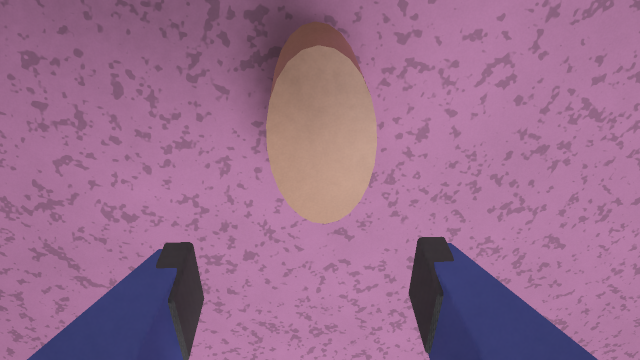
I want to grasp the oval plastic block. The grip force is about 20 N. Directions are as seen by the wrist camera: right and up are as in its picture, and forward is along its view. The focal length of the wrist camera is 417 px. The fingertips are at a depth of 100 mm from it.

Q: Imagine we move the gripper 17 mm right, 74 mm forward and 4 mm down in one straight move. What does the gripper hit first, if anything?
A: Nothing
